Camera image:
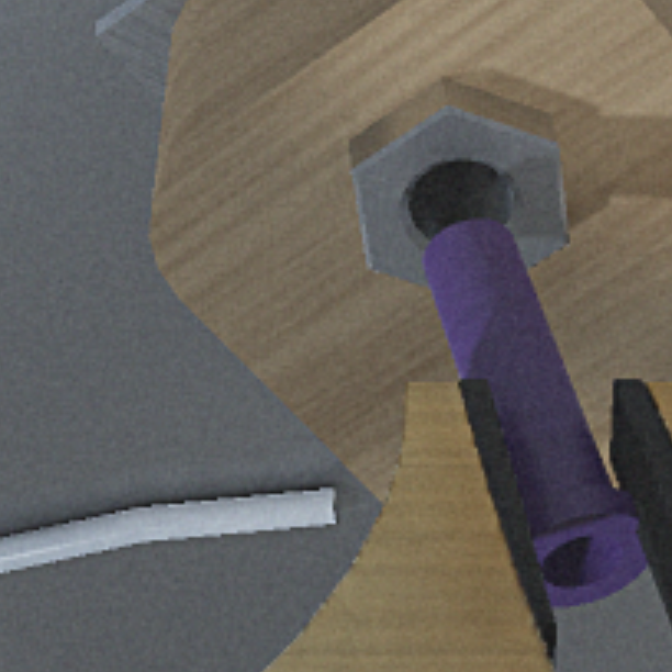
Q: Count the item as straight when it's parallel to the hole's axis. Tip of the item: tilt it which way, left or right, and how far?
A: 9° to the right

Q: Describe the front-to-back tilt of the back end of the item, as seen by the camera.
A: Leaning away from the camera

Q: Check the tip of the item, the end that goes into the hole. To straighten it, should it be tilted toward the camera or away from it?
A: Away from it

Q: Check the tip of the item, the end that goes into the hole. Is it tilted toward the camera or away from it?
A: Toward the camera
